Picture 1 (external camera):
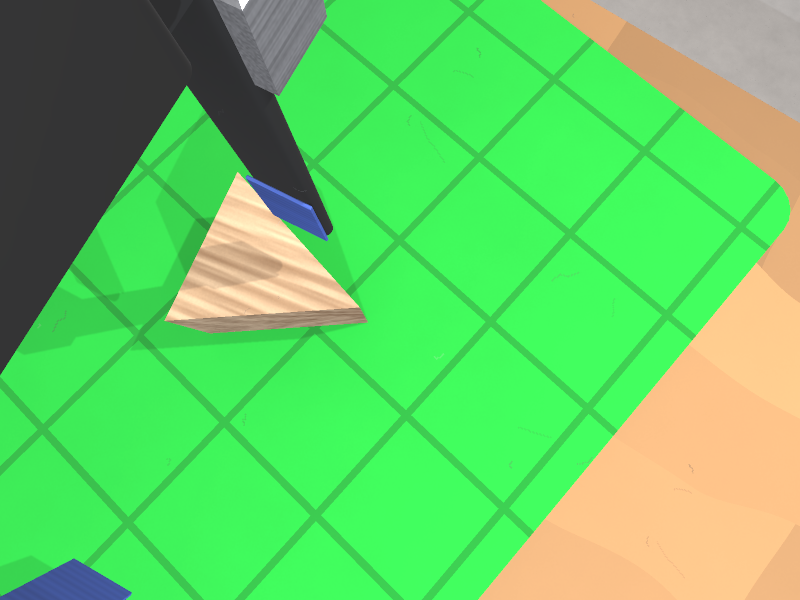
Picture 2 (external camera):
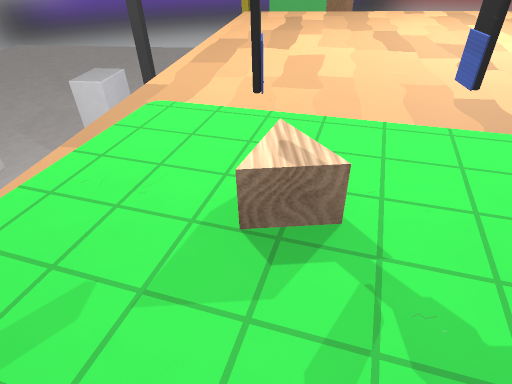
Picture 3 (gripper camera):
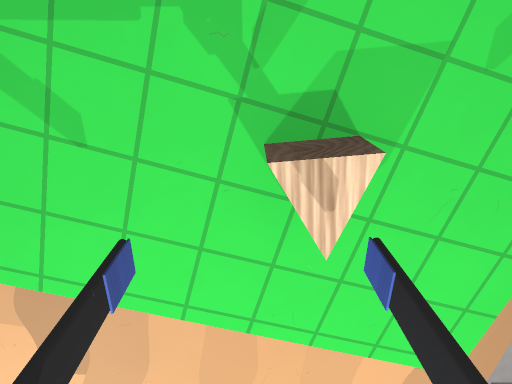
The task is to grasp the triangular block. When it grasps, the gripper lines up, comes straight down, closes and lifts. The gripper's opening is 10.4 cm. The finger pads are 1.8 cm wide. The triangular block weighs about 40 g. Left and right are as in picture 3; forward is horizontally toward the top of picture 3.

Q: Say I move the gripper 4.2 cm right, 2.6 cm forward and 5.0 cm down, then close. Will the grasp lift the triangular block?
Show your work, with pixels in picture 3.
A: Open fingertips: (231, 165) and (414, 165)
Their height above the table: 1.6 cm
Way in: clear.
The fingers overlap it by 2.3 cm from their tips.
Width at the pads: 5.6 cm
Once gripped, the pads press on it about 25° from head-on.
Weight: about 40 g
Center of mass: (318, 181), 1.0 cm horizontally from the middle of where it's gripped
The pads can hold that.
Answer: Yes.

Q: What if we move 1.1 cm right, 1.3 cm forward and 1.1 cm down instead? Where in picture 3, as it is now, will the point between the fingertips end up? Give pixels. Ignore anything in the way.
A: (273, 216)

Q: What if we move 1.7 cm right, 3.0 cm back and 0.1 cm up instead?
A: (285, 309)

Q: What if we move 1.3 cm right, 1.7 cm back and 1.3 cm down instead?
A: (276, 268)

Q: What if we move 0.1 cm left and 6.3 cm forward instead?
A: (246, 109)

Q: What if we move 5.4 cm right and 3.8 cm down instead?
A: (346, 215)

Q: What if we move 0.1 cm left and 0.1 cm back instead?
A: (247, 257)

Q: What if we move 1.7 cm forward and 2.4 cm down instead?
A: (250, 199)

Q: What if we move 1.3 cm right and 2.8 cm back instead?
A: (277, 303)
